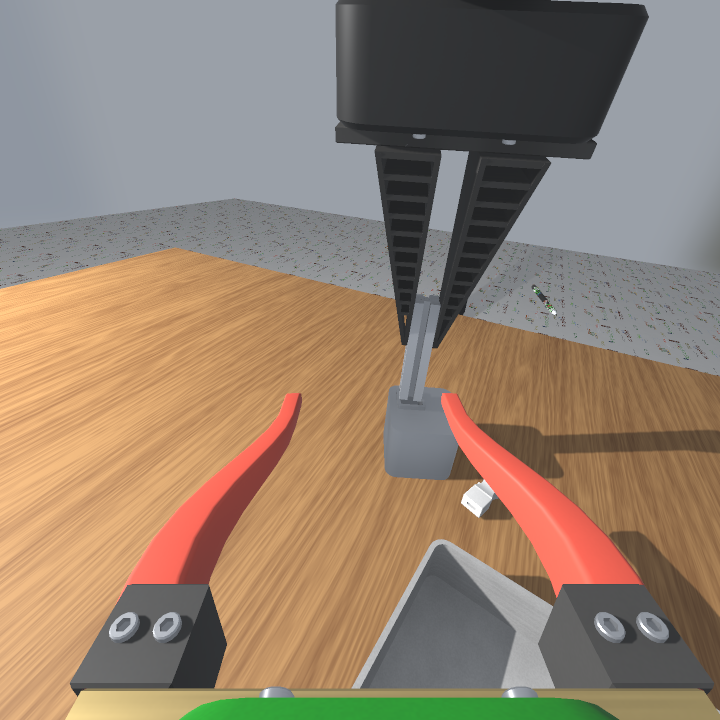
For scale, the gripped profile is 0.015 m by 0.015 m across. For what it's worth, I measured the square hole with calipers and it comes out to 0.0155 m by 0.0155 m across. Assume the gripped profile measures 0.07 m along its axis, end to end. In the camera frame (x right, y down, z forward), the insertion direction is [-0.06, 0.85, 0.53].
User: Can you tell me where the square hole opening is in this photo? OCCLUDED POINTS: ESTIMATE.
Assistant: (410, 397)
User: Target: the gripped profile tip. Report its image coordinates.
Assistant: (410, 393)
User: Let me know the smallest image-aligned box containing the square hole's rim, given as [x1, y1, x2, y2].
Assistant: [399, 390, 422, 405]
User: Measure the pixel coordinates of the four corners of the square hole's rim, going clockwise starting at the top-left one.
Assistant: (399, 390), (420, 391), (422, 405), (400, 403)
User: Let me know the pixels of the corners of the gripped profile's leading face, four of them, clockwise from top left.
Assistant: (399, 386), (420, 388), (421, 401), (399, 399)
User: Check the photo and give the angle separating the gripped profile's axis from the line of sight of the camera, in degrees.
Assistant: 53.4°
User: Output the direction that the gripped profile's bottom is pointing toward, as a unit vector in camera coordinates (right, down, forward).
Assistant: [-0.06, 0.84, 0.53]
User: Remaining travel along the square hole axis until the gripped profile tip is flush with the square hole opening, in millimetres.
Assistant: 8 mm
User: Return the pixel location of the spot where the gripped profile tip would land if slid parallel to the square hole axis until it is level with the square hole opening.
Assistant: (408, 402)
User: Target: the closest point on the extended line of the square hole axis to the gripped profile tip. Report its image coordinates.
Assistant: (412, 389)
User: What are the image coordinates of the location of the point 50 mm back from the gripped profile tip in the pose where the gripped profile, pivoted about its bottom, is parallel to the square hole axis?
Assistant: (421, 329)
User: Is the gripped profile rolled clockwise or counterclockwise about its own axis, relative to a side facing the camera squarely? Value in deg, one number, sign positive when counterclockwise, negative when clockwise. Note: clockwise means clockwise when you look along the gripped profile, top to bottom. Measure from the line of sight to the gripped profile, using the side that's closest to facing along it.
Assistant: 6.4
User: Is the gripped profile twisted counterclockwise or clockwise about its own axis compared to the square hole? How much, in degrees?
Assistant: Clockwise, 4.7°
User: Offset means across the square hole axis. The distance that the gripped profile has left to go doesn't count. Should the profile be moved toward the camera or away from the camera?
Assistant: away from the camera
